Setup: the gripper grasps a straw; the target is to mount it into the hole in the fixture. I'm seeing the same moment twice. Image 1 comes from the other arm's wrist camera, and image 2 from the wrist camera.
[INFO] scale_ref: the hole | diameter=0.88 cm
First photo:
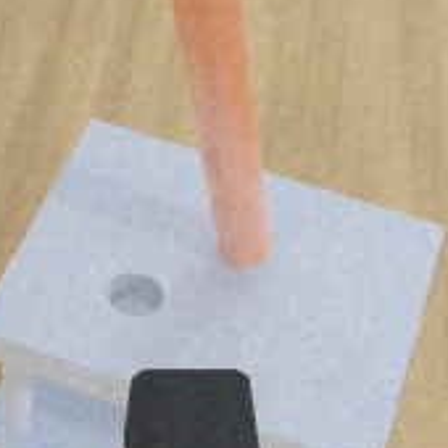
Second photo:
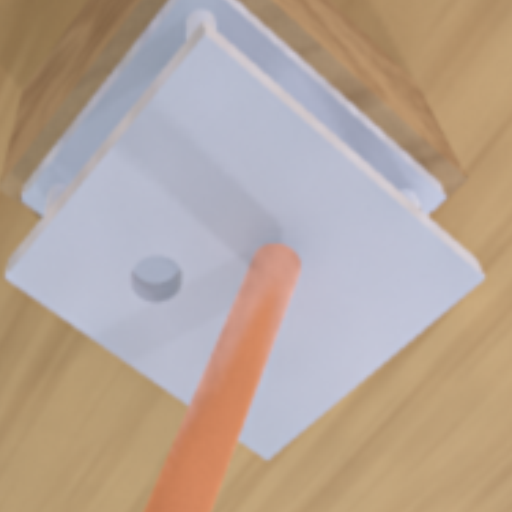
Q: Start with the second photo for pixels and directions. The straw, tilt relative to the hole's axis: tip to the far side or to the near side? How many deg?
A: 4 degrees to the near side
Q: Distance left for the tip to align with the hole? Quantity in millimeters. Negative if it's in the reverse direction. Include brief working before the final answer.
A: Tip at [276, 264], hole at [156, 279]
Gap along the axis ≈ 1.8 mm
Pushed straight in, it lands at [275, 259]
Its miss has a component of 120.7 px right
Scale that way ≈ 6.12 px/mm
Offset = 120.7 / 6.12 = 19.7 mm
Answer: 19.7
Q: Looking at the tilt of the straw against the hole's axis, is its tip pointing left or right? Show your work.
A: Tip at [276, 264]
50 mm back along its center line: [191, 476]
If it were straight, that would be at [312, 455]
The difference has a component of 121.4 px left
At about 7.8 px/mm, that's 121.4 / 7.8 = 15.6 mm
Its rear end leans asin(15.6 / 50) = 18° that way, so its tip points right
Answer: right
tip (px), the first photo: [244, 245]
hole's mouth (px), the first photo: [135, 294]
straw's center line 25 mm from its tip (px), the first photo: [231, 161]
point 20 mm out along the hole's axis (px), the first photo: [149, 206]
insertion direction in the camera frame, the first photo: [-0.02, 0.66, 0.75]
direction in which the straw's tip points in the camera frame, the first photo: [0.23, 0.48, 0.84]
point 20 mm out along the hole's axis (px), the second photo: [157, 344]
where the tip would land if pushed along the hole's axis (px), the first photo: [242, 252]
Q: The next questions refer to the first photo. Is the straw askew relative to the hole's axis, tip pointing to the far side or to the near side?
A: far side
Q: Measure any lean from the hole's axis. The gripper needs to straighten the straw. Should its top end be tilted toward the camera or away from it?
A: away
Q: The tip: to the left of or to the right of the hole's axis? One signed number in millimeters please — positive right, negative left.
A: 14.9
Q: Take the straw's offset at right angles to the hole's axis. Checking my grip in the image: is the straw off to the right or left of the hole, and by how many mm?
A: Right, 14.9 mm
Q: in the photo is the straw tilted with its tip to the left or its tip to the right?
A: right
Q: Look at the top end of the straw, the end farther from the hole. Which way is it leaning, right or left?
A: Left
